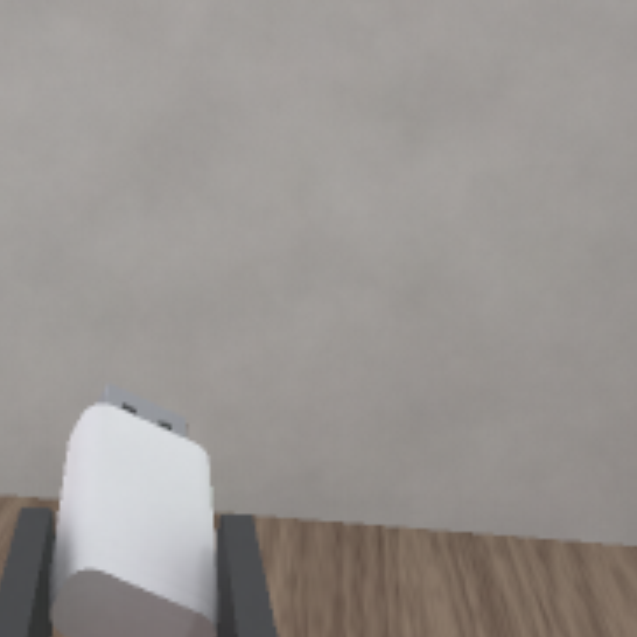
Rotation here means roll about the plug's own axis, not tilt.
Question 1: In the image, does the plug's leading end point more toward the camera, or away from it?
Away

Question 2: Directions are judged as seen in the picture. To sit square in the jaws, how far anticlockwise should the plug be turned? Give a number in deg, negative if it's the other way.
24.7

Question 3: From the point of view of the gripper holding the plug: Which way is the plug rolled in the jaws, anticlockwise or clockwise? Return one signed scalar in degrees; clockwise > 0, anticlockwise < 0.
24.7

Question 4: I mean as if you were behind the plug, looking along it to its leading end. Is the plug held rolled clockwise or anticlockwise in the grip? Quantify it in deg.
Clockwise, 24.7 degrees

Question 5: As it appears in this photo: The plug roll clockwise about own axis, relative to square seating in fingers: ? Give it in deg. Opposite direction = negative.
24.7
